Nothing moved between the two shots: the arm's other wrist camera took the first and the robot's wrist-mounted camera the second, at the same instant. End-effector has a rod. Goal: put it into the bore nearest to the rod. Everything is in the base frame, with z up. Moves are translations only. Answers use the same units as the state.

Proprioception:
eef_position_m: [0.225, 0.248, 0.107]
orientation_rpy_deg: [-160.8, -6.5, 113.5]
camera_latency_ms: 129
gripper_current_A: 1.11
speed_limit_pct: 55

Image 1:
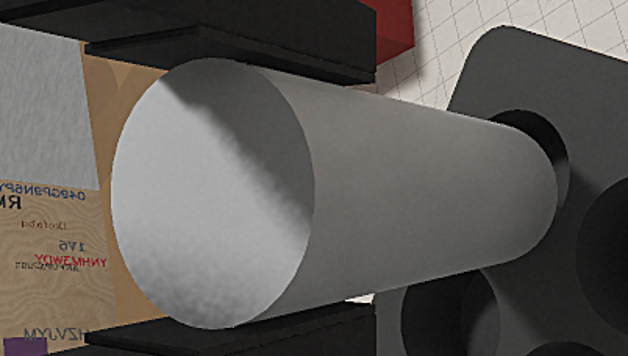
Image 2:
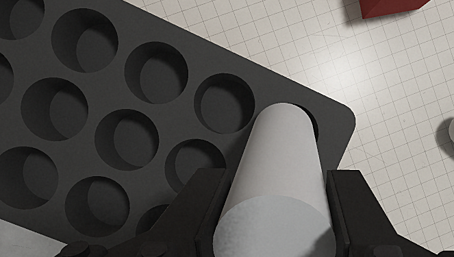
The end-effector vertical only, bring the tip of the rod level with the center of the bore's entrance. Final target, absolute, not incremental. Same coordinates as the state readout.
[0.225, 0.248, 0.100]
